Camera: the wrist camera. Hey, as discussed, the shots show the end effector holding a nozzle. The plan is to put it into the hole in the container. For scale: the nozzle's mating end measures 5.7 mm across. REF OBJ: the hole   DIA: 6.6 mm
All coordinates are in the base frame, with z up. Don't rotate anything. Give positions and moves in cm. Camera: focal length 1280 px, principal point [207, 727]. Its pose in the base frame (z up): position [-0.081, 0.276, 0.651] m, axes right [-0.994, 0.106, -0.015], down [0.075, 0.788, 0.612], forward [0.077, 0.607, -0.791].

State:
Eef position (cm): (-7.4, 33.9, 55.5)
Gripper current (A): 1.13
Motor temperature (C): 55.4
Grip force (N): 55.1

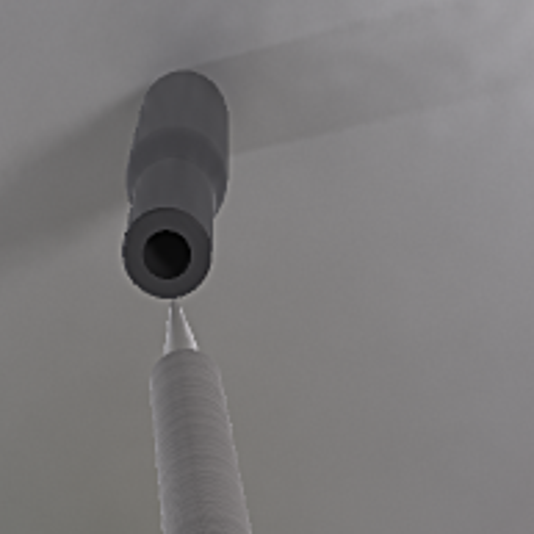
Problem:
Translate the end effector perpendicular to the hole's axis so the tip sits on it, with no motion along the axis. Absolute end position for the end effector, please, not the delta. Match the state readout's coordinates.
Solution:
(-7.3, 33.4, 55.5)
